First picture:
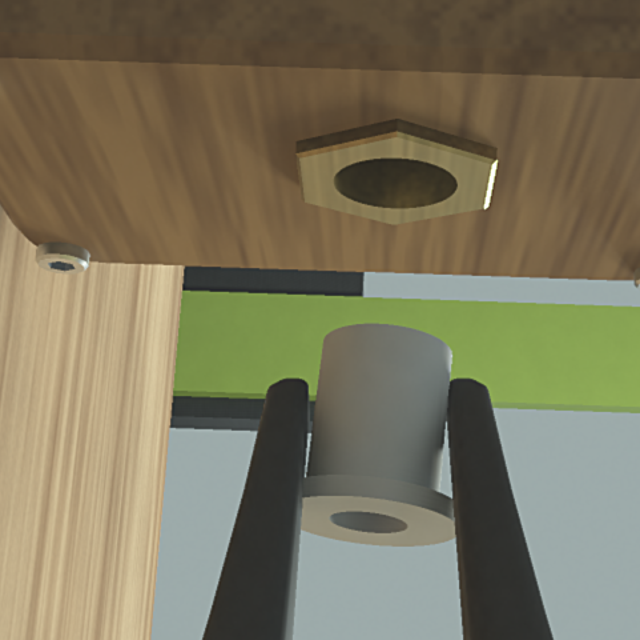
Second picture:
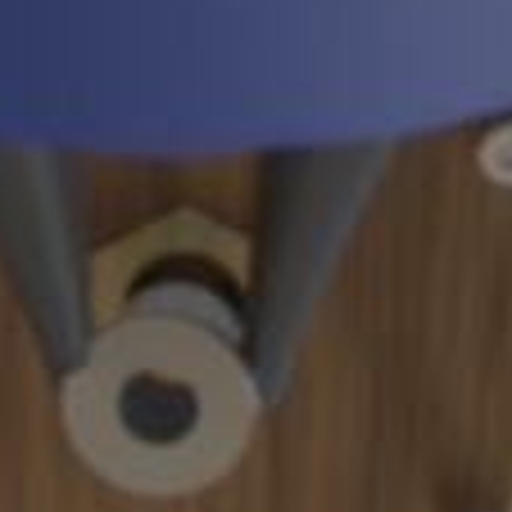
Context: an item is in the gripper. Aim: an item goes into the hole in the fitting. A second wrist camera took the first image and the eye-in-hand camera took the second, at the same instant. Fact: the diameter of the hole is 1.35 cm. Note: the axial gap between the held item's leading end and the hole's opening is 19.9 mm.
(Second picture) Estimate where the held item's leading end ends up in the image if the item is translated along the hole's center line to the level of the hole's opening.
(183, 274)
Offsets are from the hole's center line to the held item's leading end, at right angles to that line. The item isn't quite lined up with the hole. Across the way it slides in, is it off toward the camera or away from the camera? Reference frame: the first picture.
toward
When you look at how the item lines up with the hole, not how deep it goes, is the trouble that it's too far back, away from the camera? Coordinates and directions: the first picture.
No
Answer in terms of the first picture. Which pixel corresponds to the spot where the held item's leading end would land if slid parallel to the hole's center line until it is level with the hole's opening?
(393, 169)
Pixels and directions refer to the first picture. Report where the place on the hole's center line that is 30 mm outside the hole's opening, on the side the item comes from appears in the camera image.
(385, 455)
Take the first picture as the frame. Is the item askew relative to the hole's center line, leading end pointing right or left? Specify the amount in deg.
Right, 4.0°
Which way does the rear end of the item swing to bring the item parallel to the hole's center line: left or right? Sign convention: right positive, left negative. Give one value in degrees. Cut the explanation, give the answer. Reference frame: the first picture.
4.0
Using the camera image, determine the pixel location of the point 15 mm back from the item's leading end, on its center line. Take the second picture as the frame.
(161, 396)
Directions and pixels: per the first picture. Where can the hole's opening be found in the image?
(395, 184)
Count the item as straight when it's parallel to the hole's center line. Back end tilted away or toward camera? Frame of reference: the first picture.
toward
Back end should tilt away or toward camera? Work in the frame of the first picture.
away
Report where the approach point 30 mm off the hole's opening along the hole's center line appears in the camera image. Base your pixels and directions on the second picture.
(175, 424)
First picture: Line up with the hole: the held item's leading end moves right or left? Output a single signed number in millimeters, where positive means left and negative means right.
-0.2
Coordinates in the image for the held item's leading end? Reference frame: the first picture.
(387, 349)
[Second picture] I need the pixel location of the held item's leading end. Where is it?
(177, 346)
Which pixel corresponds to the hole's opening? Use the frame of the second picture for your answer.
(184, 307)
